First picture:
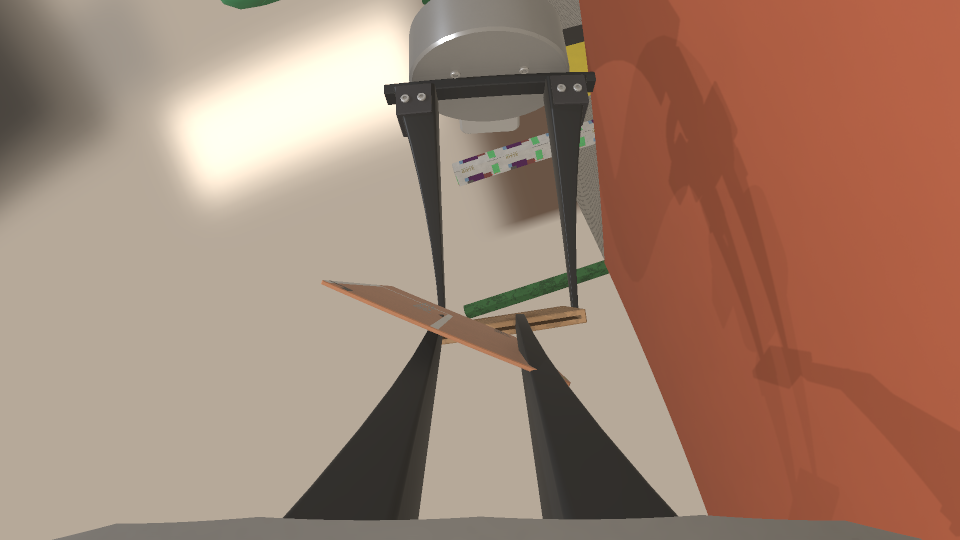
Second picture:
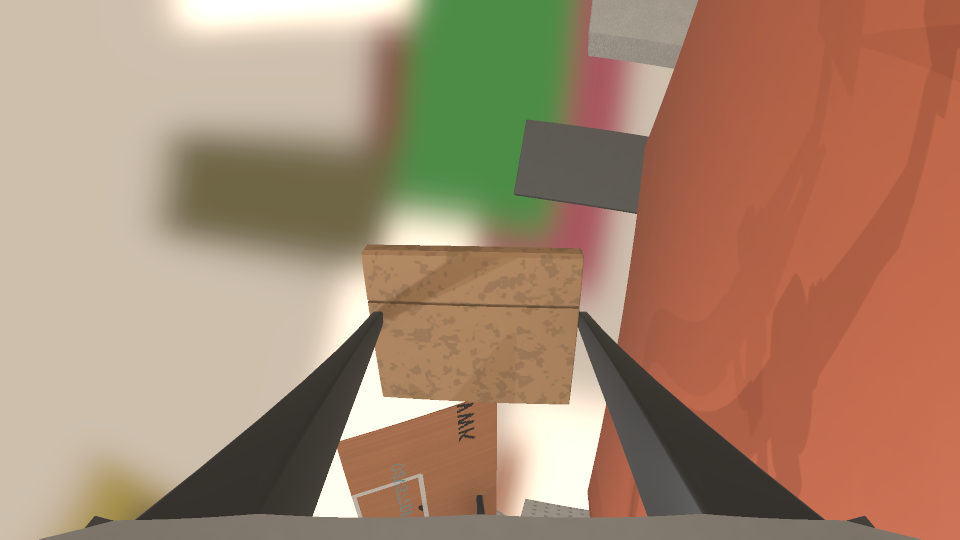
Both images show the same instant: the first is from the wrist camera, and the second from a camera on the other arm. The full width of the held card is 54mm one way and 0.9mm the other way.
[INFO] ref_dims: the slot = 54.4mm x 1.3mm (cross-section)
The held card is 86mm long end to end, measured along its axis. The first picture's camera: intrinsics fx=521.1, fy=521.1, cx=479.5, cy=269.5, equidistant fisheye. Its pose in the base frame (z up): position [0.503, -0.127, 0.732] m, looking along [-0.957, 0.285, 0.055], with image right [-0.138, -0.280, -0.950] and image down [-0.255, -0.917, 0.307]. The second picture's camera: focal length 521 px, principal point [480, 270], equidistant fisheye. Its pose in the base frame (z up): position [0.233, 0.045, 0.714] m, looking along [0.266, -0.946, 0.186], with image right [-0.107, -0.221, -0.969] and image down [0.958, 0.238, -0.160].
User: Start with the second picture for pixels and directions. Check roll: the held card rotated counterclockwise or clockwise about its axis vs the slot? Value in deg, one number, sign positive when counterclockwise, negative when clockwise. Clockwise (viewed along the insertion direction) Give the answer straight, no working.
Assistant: -30.7
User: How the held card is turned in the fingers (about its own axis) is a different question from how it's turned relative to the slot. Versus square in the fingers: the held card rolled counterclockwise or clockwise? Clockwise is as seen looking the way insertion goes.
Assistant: Clockwise
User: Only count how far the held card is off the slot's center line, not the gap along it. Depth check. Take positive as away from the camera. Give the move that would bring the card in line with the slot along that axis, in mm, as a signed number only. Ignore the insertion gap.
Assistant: +4
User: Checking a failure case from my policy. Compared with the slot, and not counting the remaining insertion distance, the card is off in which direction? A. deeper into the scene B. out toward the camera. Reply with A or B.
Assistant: B
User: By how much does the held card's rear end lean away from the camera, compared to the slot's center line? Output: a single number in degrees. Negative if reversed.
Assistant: 0.0
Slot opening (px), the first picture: [509, 327]
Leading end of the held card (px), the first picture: [460, 315]
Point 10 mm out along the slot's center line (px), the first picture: [510, 329]
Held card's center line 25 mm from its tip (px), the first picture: [457, 319]
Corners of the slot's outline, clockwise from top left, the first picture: [438, 336], [578, 315], [578, 318], [439, 339]
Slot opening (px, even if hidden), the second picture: [475, 397]
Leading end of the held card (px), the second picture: [418, 417]
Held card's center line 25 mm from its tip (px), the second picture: [425, 468]
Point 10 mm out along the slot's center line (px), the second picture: [476, 419]
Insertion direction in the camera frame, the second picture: [-0.02, -0.88, -0.48]
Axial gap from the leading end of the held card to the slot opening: 3 mm
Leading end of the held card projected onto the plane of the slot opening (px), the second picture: [417, 410]
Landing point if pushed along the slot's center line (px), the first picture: [460, 315]
